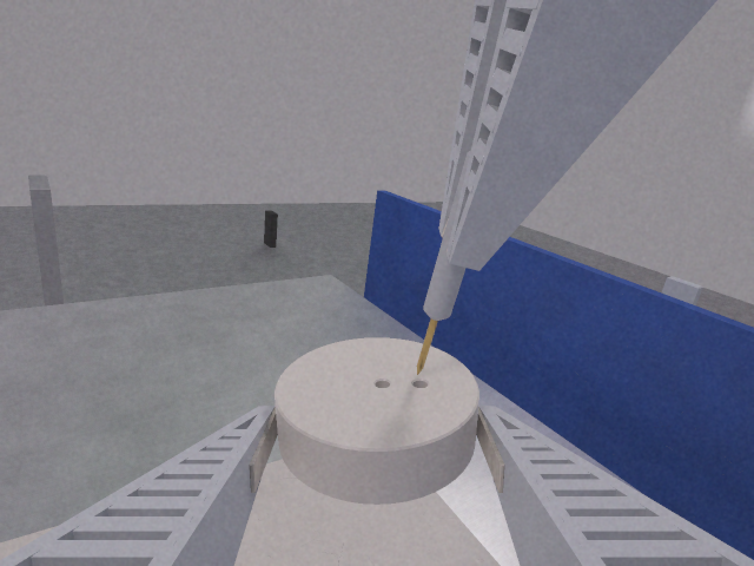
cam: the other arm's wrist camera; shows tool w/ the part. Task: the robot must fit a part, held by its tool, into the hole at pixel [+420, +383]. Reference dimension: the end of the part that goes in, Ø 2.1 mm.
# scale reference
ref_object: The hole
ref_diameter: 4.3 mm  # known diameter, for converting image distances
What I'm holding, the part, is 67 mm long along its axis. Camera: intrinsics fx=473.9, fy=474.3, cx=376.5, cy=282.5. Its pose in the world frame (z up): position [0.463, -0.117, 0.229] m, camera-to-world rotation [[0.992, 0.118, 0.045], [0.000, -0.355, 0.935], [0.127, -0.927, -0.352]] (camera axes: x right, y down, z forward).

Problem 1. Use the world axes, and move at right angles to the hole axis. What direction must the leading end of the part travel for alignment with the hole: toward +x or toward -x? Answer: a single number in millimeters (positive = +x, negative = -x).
+0.4

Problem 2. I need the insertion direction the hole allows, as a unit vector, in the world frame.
[0.13, -0.01, -0.99]

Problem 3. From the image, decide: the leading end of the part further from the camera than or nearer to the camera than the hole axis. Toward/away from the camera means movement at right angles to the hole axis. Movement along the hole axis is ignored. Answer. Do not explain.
further

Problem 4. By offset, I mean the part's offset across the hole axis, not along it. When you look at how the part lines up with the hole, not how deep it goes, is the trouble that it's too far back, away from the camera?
Yes

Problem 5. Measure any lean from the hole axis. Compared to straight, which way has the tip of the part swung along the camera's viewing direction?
Away from the camera

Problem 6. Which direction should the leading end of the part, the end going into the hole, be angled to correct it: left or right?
right

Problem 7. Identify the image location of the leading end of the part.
(417, 374)

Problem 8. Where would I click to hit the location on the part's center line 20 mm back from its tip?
(434, 319)

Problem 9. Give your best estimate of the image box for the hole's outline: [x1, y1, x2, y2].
[412, 379, 427, 387]

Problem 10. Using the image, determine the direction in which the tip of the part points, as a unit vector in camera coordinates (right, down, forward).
[-0.18, 0.84, 0.50]

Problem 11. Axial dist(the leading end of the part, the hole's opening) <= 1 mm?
yes

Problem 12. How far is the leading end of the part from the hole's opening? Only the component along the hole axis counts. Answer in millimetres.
0.2 mm

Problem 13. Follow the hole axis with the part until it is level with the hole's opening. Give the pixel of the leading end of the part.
(417, 375)
